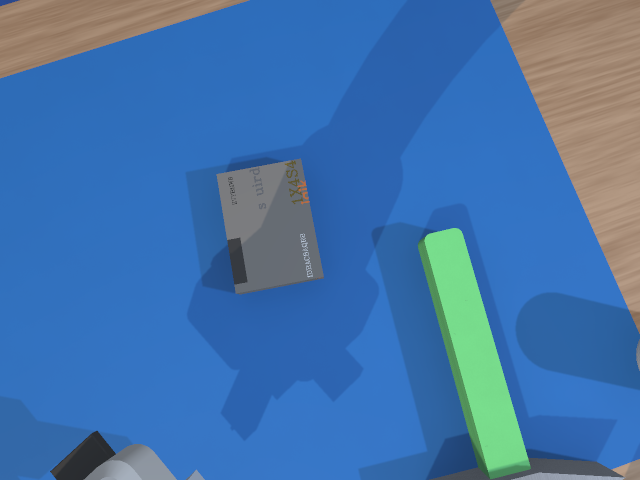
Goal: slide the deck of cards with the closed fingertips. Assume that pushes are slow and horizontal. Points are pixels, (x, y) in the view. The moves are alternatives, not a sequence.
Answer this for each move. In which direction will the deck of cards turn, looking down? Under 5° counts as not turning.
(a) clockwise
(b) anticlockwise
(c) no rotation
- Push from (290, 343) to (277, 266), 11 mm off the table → c
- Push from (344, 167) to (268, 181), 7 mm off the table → b
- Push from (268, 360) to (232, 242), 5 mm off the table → a
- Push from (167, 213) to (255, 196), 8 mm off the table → a
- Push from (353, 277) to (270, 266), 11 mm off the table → a
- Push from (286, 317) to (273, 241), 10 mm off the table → c
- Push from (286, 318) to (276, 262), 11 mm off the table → c
